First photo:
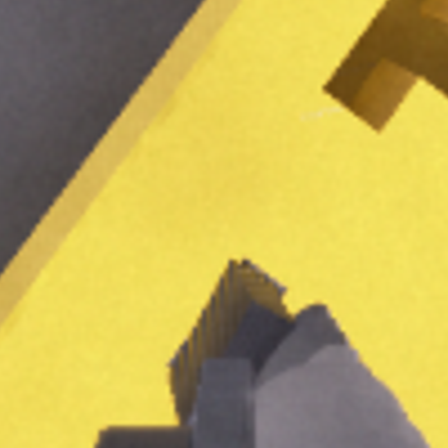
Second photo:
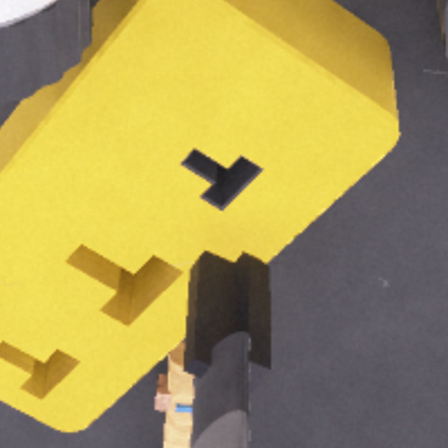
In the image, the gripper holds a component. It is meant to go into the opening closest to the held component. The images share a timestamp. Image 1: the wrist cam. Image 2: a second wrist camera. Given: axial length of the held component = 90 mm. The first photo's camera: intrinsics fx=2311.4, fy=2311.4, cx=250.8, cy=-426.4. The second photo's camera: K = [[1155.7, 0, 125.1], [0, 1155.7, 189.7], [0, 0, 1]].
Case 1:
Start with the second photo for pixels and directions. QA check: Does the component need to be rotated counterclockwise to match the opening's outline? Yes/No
No

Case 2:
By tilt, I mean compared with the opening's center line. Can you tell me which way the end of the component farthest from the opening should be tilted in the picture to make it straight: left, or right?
Left

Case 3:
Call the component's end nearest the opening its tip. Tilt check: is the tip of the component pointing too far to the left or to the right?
left

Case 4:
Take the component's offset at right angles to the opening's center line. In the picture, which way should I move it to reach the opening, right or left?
left

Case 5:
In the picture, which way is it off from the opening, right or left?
right

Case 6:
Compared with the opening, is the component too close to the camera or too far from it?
Too far

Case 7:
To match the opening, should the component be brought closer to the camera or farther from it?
Closer

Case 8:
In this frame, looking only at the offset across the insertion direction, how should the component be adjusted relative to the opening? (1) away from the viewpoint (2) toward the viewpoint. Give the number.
2
